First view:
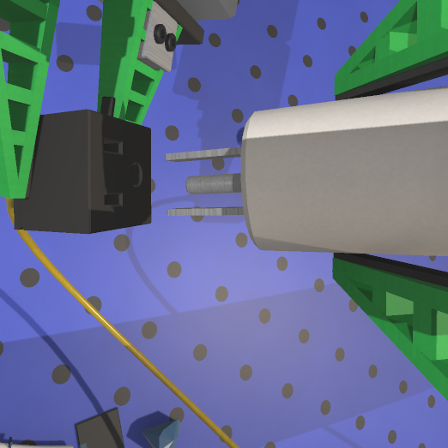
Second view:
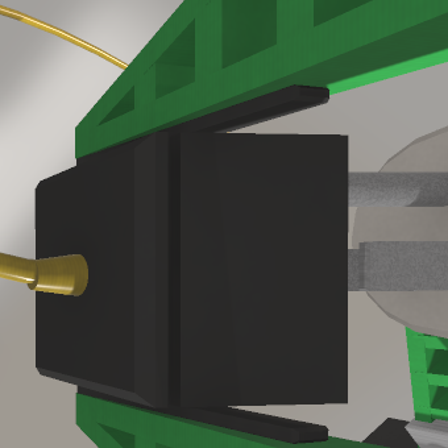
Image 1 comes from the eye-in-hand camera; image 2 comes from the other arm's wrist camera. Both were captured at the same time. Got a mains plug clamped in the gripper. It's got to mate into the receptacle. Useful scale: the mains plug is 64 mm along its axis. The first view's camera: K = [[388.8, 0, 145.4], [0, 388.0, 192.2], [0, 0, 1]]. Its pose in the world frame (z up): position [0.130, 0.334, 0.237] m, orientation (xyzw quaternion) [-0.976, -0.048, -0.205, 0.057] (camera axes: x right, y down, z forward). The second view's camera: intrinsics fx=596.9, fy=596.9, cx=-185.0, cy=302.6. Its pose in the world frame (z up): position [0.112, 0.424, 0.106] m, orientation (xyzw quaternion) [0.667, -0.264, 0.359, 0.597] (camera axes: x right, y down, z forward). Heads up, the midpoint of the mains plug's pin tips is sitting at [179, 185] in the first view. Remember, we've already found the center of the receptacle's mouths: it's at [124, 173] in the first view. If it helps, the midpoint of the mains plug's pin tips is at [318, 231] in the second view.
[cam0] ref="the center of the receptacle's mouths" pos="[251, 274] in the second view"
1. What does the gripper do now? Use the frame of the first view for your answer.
Swing the mains plug's rear end 2.1° toward the bottom of the picture, pivoting on its tip. Move the mains plug 3.0 mm toward the top of the picture and 5.8 mm nearer to the camera. Then slide it straight in.
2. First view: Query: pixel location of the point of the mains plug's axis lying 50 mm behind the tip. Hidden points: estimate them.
[425, 172]
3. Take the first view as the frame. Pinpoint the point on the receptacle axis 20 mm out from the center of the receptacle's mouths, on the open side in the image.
[201, 171]
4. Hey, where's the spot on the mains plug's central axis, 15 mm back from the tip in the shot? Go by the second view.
[421, 231]
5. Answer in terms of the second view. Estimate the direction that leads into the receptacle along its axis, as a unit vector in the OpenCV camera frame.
[-1.00, 0.01, -0.08]
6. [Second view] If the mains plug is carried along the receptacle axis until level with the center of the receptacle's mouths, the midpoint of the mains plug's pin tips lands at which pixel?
[235, 231]
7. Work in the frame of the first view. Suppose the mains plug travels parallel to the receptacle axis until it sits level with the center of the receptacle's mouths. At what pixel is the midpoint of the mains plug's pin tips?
[136, 185]
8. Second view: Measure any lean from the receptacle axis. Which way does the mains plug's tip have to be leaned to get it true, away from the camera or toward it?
Toward
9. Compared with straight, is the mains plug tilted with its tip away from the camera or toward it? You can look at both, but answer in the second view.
It's tilted with its tip away from the camera.
